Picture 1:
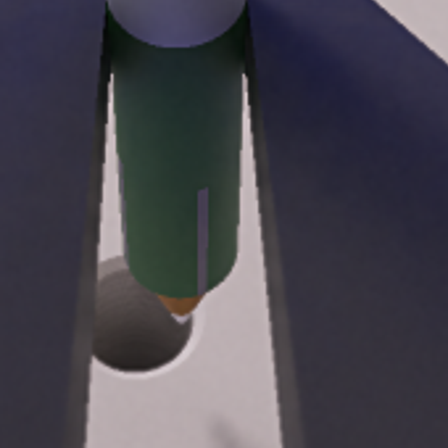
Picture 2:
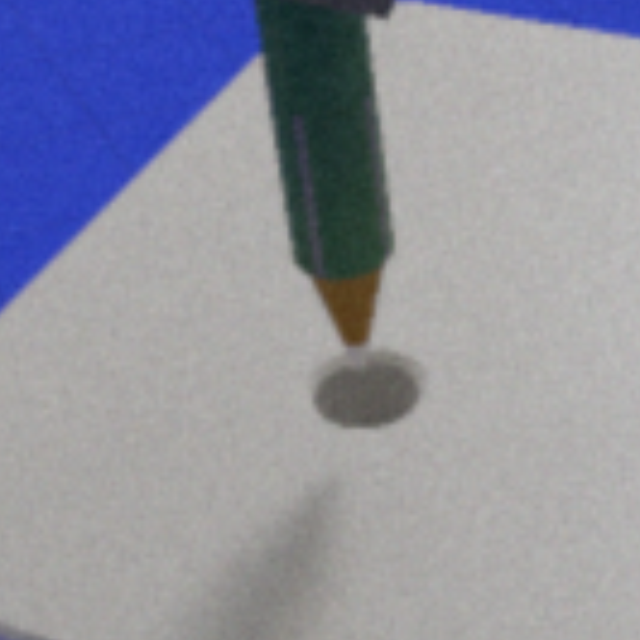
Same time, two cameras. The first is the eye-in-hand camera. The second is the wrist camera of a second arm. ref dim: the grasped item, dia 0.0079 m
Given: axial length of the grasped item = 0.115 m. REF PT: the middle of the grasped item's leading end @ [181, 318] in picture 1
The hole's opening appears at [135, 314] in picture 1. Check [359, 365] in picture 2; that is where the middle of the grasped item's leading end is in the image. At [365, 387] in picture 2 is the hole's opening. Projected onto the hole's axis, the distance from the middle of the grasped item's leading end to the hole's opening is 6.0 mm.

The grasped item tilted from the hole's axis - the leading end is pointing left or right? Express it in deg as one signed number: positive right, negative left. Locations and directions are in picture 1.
1
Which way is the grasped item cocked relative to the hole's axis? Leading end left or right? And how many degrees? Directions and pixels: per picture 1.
Right, 1 degree
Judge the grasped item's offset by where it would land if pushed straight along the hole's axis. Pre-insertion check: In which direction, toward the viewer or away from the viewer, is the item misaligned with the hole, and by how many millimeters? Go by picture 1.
Toward the viewer, 3 mm
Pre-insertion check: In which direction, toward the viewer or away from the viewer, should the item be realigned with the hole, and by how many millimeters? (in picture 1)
Away from the viewer, 3 mm
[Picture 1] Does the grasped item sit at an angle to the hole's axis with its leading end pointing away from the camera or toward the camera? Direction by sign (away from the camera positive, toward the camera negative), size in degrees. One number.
0
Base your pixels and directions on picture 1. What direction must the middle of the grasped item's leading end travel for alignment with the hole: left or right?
Left
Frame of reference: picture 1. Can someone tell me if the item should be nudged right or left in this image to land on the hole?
It should be nudged left.
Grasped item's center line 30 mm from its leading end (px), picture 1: [178, 102]
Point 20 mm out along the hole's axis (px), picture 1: [134, 184]
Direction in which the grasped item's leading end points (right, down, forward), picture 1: [0.00, 0.56, 0.83]
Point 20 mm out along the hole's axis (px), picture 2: [343, 186]
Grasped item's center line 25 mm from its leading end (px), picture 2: [322, 96]
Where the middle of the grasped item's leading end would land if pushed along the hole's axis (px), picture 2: [365, 424]
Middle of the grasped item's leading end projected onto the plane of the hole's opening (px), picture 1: [180, 353]
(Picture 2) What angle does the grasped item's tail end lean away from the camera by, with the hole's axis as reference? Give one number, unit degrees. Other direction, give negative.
1
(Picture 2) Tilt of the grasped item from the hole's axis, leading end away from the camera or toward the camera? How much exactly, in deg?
Toward, 1 degree
